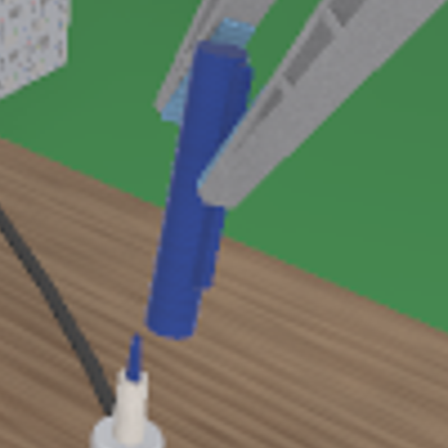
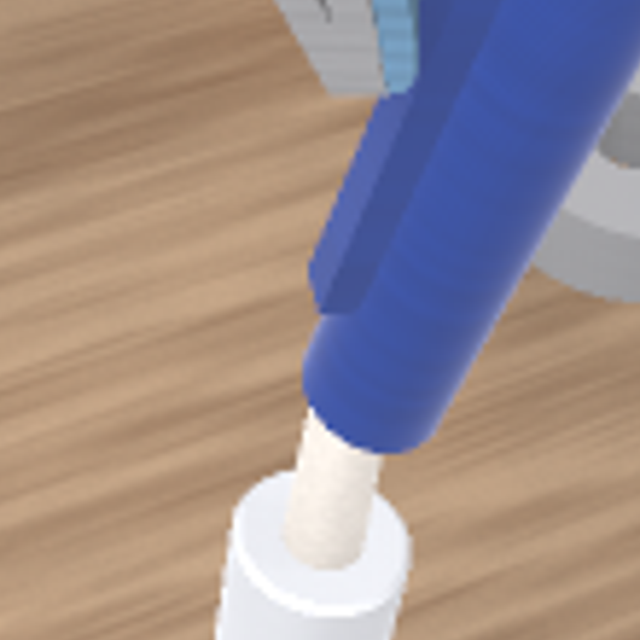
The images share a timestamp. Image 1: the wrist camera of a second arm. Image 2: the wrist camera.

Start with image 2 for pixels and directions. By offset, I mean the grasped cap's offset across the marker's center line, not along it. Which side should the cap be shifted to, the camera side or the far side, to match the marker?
The far side, 6.3 mm.

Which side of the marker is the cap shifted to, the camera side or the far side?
The camera side, 6.3 mm.

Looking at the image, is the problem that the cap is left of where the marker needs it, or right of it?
It's right of it.

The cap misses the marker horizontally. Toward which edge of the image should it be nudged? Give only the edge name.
left

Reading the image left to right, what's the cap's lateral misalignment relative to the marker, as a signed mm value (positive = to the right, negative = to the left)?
+1.2 mm

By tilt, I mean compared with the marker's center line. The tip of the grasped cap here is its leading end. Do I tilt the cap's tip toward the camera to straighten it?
Yes.

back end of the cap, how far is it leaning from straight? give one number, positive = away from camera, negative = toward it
-7°

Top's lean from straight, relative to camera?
7° toward the camera.

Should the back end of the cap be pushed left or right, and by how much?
Left, 8°

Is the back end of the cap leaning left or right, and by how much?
Right, 8°

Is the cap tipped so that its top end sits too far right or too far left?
right
